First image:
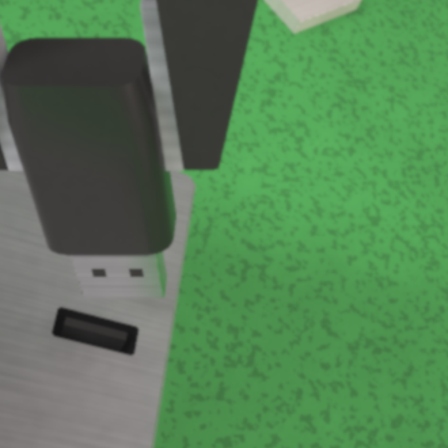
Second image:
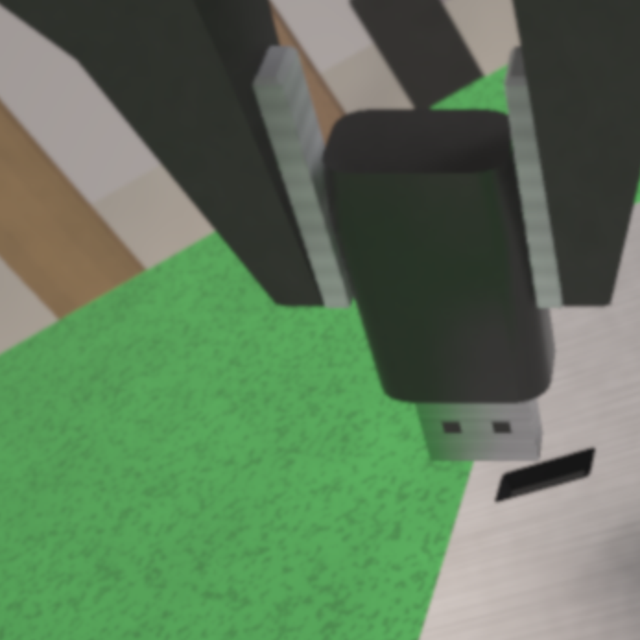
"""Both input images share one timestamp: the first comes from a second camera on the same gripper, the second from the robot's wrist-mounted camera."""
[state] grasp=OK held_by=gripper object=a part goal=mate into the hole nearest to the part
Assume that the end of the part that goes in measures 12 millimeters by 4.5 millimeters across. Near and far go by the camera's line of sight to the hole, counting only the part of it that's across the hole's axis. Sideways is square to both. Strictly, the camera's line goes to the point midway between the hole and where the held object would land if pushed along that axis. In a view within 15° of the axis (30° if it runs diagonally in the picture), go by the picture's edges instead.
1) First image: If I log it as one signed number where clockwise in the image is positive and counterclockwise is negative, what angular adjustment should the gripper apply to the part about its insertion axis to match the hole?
2°

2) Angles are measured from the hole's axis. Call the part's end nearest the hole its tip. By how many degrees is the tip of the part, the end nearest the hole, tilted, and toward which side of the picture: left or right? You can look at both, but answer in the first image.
24° to the right

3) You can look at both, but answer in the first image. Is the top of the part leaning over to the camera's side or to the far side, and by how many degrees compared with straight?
To the far side, 2 degrees.

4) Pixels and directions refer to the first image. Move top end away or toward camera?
toward

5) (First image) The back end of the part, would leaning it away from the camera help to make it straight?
No

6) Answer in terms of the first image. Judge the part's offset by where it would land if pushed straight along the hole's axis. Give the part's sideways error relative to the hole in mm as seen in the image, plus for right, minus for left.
+1.1 mm

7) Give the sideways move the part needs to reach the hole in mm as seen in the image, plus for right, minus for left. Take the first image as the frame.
-1.1 mm

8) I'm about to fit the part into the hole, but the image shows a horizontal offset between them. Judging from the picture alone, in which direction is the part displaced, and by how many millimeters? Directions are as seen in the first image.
Right, 1.1 mm.

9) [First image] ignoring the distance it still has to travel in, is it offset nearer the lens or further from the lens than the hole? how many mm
further from the lens, 3.9 mm

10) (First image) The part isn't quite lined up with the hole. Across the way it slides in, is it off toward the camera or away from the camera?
away
